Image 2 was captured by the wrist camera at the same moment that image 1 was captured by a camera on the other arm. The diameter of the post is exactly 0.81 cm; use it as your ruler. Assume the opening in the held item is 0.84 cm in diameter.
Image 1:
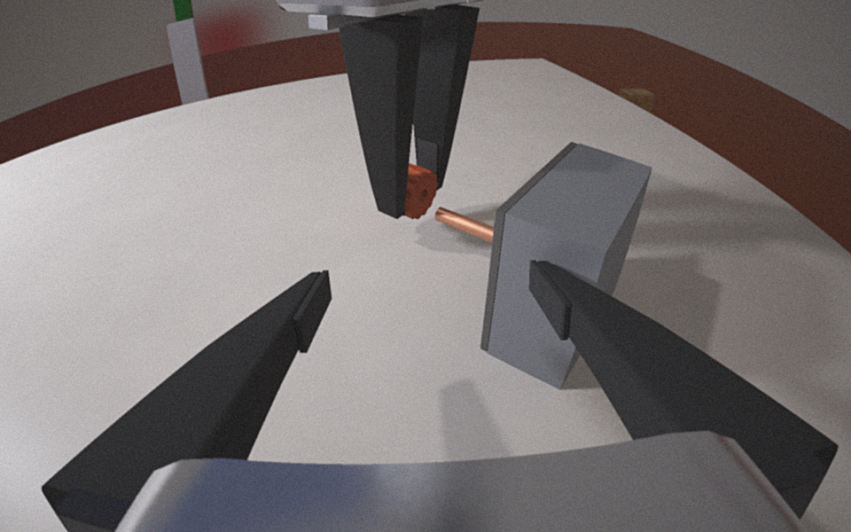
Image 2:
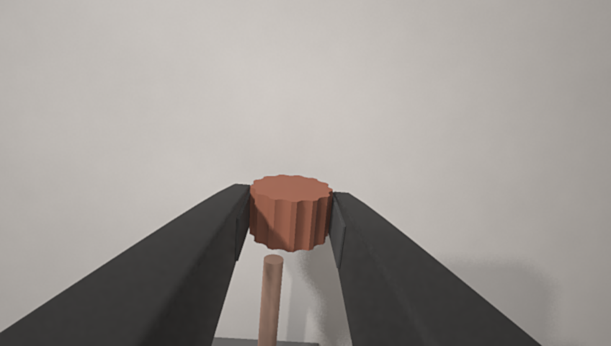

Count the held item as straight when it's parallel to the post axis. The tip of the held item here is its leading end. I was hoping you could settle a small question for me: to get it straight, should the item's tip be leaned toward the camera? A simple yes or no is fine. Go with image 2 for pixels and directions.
Yes

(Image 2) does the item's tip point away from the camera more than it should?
yes

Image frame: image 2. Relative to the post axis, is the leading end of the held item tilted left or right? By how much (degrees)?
1° right

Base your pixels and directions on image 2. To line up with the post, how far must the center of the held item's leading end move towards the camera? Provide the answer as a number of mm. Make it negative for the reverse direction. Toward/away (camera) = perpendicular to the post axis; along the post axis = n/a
-4.2
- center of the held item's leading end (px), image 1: (423, 195)
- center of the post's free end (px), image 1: (438, 213)
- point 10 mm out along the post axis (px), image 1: (424, 208)
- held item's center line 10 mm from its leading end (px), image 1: (409, 190)
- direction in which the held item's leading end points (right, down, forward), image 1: [0.82, 0.40, -0.40]
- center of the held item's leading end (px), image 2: (288, 231)
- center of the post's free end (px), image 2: (273, 259)
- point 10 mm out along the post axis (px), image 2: (275, 236)
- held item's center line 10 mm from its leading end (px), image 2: (290, 207)
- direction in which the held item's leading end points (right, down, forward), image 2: [-0.07, 0.96, 0.29]
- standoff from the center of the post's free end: 14.1 mm
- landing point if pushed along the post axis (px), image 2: (286, 265)
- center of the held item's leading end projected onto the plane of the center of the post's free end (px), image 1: (444, 203)

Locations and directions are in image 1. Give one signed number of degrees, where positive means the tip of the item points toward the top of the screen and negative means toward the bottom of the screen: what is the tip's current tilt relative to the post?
-2

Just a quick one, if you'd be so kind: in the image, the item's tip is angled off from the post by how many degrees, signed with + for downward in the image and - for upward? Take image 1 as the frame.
+2°
